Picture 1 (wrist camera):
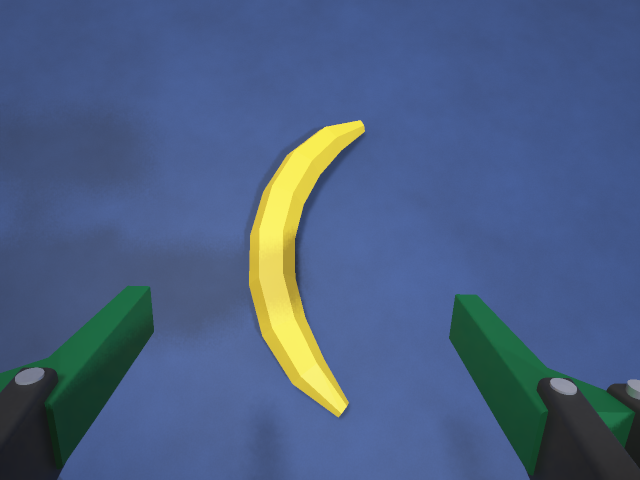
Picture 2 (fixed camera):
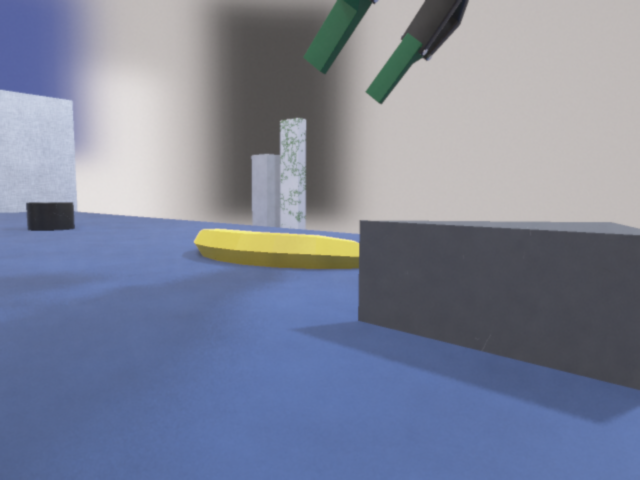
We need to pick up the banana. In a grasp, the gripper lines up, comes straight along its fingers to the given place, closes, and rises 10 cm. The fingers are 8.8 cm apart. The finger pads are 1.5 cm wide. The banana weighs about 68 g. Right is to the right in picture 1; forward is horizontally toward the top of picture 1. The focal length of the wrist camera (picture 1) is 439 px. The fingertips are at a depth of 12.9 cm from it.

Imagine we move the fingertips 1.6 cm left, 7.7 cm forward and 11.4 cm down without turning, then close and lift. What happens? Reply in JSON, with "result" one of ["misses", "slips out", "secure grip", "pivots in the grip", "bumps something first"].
{"result": "secure grip"}
